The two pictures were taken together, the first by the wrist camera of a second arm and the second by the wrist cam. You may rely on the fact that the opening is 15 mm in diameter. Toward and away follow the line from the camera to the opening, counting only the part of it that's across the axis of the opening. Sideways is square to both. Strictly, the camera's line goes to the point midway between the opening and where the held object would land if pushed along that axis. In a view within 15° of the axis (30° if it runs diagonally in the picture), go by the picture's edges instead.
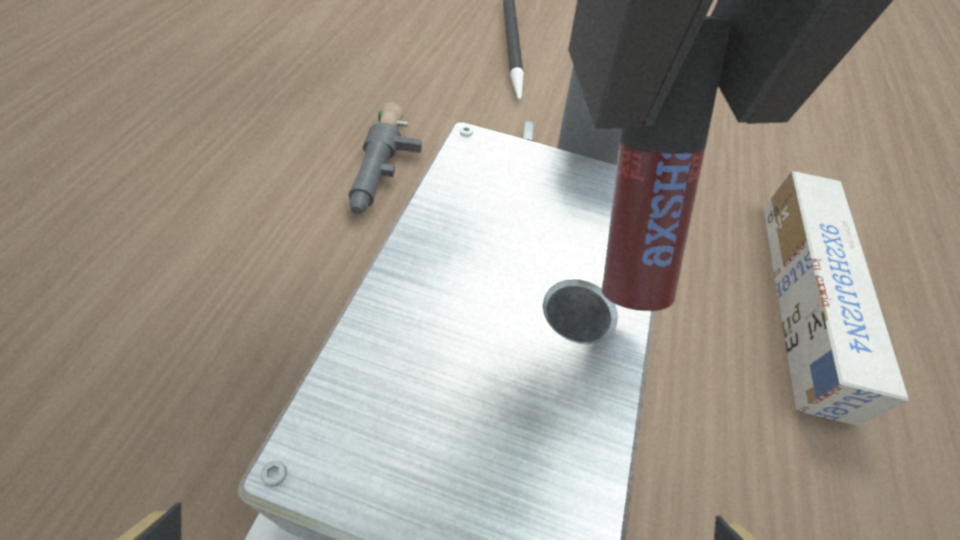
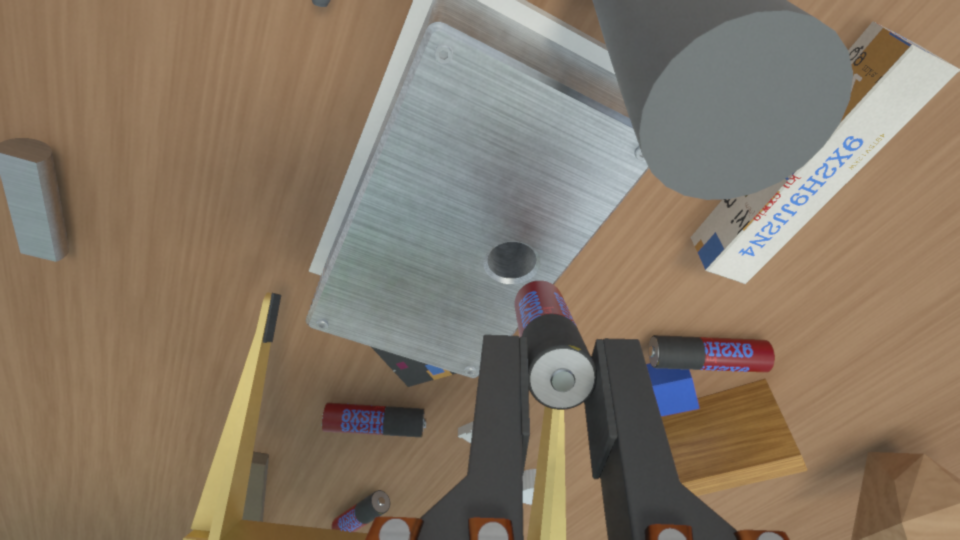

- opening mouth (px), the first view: [580, 310]
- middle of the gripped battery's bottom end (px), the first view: [637, 295]
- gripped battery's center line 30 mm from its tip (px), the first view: [661, 145]
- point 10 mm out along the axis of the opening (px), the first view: [591, 284]
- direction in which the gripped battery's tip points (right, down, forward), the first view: [0.00, 0.90, 0.43]
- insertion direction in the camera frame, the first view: [-0.08, 0.59, 0.80]
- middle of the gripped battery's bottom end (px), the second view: [538, 303]
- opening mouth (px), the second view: [511, 263]
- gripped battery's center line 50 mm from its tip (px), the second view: [562, 378]
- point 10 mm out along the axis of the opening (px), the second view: [513, 286]
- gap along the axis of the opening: 12.2 mm
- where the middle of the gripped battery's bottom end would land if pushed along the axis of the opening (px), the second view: [536, 275]
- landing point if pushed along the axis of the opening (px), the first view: [618, 325]
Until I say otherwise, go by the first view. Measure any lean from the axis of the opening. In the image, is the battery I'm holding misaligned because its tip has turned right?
Yes
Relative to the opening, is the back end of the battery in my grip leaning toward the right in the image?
No
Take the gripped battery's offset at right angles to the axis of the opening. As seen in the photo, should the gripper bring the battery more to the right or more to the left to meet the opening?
It should bring it more to the left.
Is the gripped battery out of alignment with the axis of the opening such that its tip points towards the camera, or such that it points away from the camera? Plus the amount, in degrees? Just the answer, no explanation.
towards, 22°
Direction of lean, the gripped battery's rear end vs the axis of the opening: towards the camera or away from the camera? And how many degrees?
away, 22°
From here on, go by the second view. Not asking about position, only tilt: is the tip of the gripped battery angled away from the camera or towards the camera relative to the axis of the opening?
away
